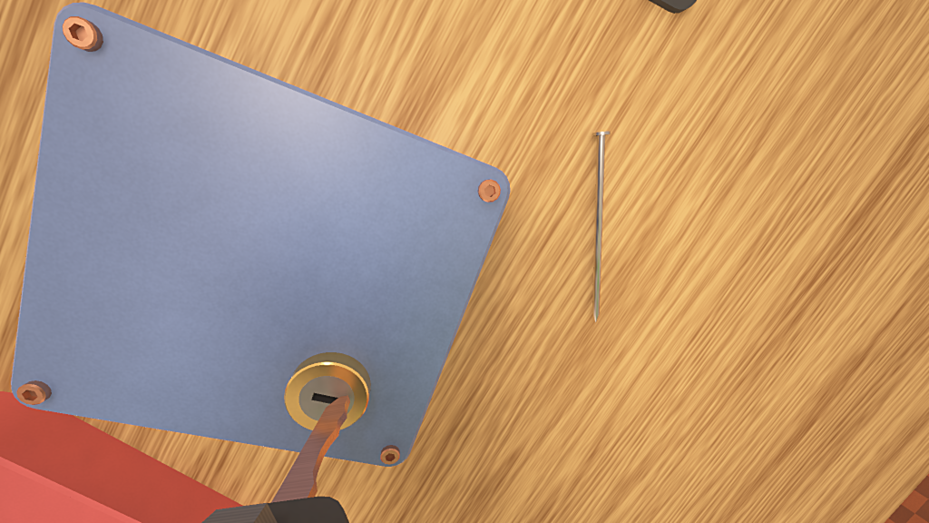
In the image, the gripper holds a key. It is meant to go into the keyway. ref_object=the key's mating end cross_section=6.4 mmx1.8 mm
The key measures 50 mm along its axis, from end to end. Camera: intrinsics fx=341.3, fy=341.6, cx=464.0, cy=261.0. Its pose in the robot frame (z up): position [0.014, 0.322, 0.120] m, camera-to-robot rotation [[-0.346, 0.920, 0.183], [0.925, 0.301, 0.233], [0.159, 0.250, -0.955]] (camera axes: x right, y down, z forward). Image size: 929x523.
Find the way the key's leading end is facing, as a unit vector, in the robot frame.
[-0.11, 0.15, -0.98]
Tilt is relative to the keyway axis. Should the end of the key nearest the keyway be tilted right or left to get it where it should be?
left
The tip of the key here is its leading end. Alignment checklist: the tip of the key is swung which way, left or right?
right
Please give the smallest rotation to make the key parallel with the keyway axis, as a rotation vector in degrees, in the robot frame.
[-9, -7, 0]
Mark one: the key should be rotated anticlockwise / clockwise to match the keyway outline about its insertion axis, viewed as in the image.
clockwise
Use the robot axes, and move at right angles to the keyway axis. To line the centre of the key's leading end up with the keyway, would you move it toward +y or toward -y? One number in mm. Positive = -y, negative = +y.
4.0
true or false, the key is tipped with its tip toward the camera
true
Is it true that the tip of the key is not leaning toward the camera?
No
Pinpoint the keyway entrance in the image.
(326, 399)
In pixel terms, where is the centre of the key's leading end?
(345, 399)
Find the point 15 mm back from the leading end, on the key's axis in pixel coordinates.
(317, 452)
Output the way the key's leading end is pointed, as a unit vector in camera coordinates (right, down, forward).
[0.02, -0.30, 0.95]
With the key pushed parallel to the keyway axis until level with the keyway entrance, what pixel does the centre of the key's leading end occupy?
(345, 398)
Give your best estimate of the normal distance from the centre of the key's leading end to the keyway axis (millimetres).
4.2
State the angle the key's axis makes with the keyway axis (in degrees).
11
